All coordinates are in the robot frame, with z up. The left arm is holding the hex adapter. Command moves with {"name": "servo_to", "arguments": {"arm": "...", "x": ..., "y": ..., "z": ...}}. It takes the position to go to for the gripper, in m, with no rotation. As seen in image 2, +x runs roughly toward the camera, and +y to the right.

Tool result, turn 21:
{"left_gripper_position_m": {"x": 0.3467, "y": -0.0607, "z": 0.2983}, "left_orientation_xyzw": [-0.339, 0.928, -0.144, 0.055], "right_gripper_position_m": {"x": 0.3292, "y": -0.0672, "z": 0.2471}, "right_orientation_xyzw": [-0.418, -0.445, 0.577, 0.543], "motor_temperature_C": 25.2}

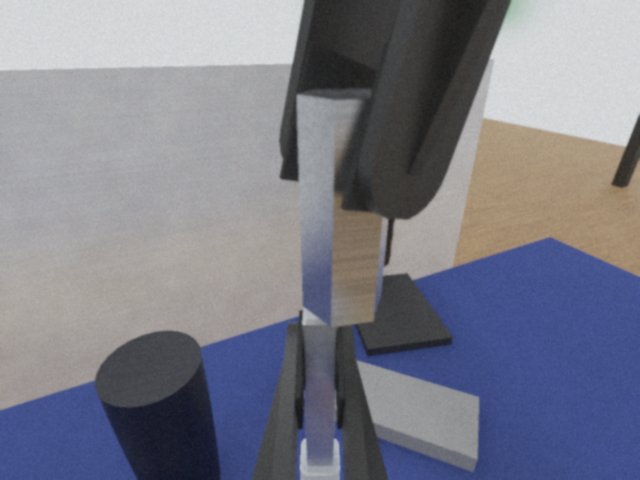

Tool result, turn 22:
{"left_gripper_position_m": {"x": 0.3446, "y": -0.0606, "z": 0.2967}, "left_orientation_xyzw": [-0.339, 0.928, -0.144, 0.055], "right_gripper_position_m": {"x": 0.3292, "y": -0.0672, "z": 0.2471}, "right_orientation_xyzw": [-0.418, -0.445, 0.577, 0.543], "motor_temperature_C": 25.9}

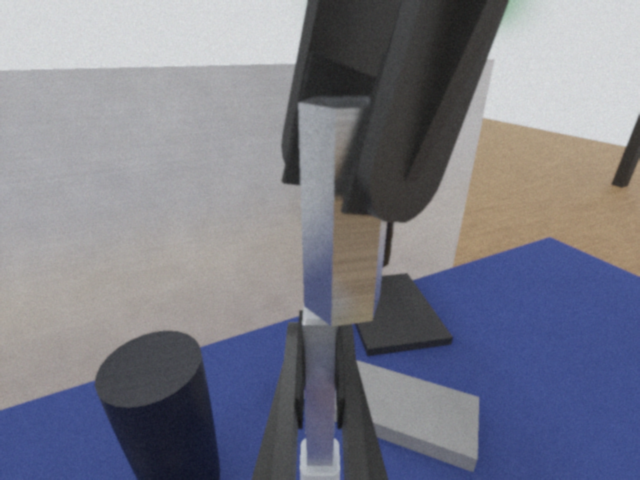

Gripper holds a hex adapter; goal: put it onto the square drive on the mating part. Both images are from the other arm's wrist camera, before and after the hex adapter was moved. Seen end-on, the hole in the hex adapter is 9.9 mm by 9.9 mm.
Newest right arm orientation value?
[-0.418, -0.445, 0.577, 0.543]
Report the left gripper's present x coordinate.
0.3446
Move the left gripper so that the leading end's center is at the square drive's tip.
{"name": "servo_to", "arguments": {"arm": "left", "x": 0.3357, "y": -0.0667, "z": 0.2866}}
